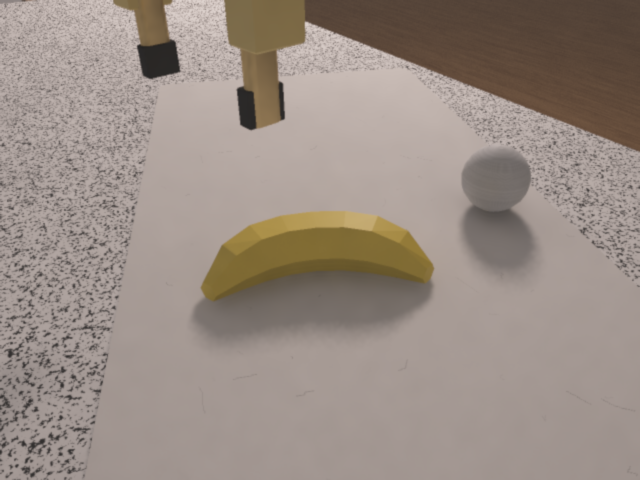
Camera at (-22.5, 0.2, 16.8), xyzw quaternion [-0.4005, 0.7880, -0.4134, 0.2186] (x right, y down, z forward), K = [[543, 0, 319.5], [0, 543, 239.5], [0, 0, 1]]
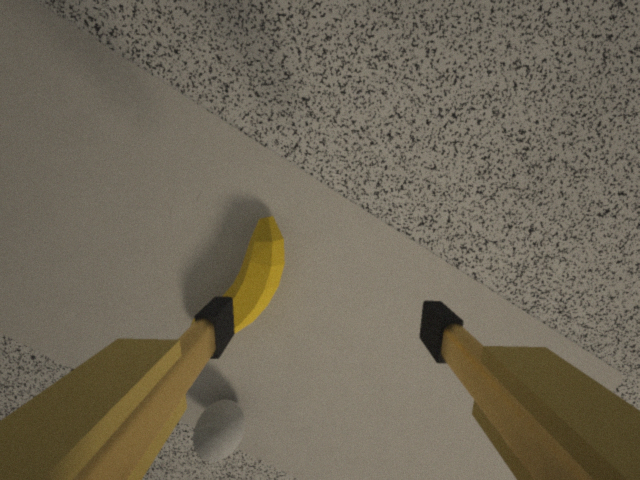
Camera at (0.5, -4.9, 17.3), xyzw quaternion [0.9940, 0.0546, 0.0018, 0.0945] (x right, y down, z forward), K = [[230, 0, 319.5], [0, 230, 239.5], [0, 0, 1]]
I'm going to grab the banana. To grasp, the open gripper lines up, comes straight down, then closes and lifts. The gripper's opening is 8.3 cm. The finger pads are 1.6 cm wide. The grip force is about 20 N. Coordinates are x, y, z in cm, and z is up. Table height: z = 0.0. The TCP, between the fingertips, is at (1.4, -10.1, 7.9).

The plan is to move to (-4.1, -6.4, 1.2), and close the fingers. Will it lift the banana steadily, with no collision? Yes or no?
No
